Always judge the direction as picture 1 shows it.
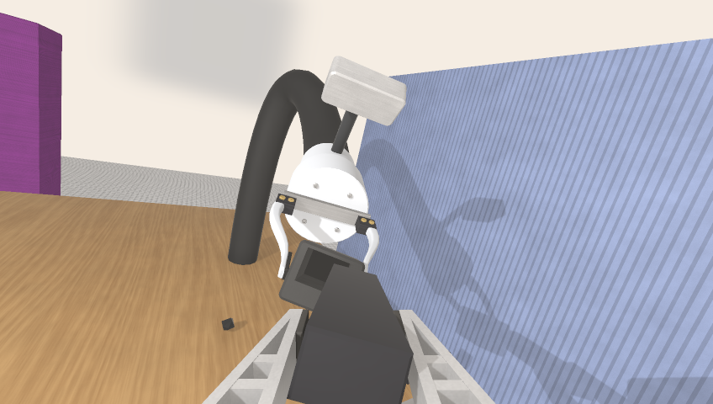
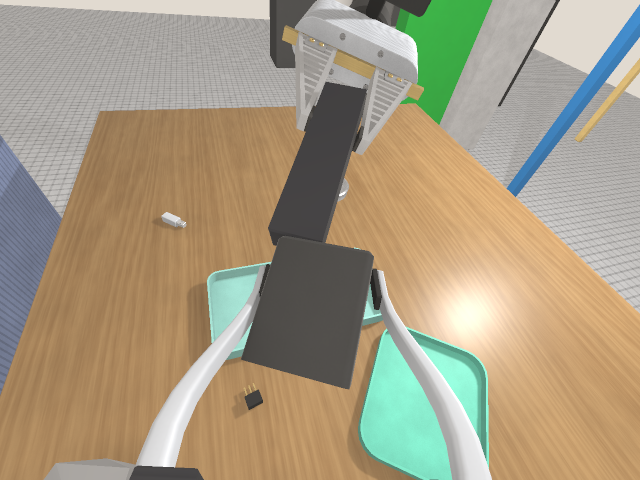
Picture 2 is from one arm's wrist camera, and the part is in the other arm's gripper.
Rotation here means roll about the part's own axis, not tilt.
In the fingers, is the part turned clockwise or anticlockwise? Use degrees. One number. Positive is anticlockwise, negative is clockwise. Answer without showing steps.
-14
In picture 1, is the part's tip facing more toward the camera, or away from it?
Away
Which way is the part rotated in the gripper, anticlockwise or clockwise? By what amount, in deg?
14 deg clockwise
